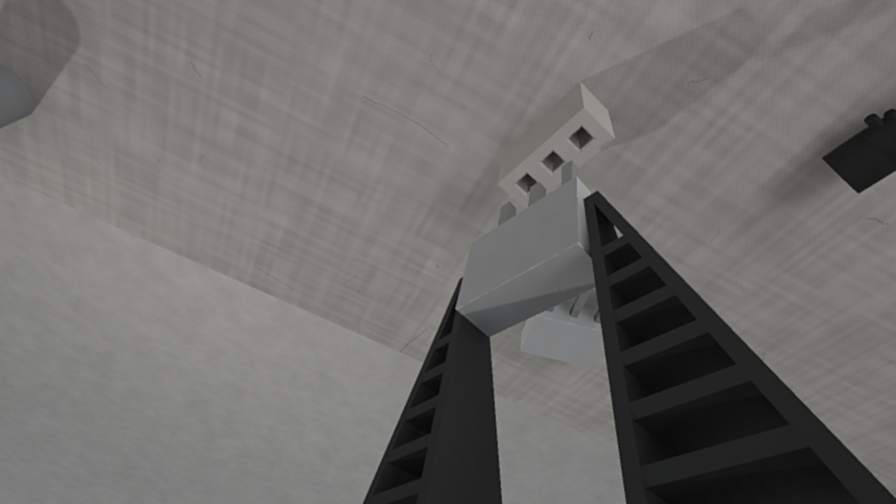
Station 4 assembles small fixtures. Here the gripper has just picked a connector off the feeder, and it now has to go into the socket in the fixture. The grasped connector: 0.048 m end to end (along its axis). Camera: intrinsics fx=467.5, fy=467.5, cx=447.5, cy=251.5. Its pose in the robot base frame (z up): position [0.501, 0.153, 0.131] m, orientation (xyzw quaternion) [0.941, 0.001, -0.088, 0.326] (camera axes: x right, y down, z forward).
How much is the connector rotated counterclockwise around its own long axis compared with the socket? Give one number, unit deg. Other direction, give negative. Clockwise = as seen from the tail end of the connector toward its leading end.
-5

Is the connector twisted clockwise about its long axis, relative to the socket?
Yes

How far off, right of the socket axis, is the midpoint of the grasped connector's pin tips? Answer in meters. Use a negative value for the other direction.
-0.0047

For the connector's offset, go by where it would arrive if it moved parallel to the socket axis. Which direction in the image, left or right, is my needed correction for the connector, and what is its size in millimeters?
Right, 4.7 mm

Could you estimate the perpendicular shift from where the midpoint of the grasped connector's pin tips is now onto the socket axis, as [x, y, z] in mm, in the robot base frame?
[4.6, 0.5, 0.0]

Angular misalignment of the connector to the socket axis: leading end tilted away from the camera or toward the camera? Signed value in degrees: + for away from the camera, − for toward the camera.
-2

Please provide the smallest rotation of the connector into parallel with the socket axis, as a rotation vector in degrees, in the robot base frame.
[-2, 2, 0]

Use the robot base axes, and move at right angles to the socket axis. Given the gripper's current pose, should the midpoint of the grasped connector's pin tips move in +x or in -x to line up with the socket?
+x

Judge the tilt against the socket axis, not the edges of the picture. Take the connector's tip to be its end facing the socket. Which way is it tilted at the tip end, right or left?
right

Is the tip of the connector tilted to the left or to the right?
The tip is tilted to the right.

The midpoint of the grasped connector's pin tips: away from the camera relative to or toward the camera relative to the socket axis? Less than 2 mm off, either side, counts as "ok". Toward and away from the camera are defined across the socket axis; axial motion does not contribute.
ok

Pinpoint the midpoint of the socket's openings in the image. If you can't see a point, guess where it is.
(553, 162)

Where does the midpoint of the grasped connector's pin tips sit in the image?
(538, 188)

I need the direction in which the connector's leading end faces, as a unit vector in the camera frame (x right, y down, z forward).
[0.19, -0.63, 0.75]

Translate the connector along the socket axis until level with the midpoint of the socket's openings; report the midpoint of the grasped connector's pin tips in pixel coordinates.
(539, 163)

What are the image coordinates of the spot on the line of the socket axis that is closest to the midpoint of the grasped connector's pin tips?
(553, 187)
